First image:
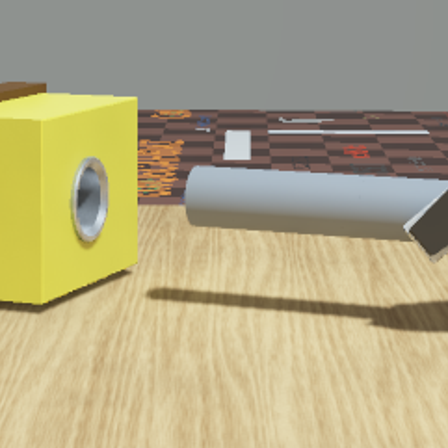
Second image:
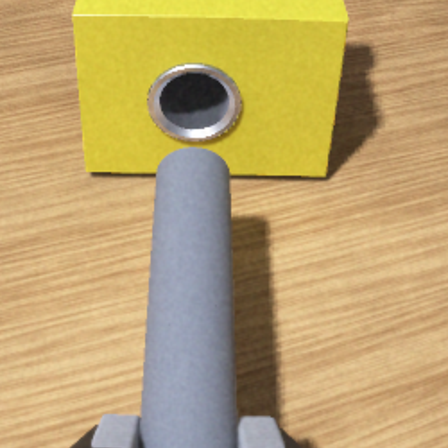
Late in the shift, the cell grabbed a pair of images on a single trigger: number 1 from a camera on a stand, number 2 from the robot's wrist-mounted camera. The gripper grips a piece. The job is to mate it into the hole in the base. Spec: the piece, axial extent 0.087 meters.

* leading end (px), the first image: (195, 196)
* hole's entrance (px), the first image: (92, 199)
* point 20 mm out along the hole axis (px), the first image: (164, 204)
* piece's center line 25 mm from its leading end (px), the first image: (290, 202)
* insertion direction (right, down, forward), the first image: [-0.89, -0.02, 0.45]
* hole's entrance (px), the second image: (194, 105)
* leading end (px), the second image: (193, 176)
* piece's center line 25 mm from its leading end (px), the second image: (191, 264)
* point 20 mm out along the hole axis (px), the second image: (193, 159)
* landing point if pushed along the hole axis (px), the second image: (194, 96)
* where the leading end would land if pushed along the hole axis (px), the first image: (92, 189)
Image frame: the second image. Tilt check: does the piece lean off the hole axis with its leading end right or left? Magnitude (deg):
0 degrees
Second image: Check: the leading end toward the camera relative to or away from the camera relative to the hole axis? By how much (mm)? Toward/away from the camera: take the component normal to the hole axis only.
2.6 mm toward
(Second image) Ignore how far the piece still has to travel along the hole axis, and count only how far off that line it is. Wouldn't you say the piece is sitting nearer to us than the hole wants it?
Yes
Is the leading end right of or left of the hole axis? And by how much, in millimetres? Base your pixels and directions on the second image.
0.0 mm
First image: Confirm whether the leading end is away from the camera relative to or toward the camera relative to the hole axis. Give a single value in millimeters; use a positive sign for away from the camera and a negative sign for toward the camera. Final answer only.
-0.4
